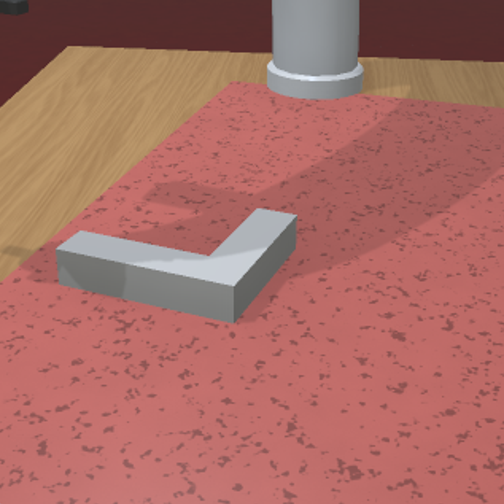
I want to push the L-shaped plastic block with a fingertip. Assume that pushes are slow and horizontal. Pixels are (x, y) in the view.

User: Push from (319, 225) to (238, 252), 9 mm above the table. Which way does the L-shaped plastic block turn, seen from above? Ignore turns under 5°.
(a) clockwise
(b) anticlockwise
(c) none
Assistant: c
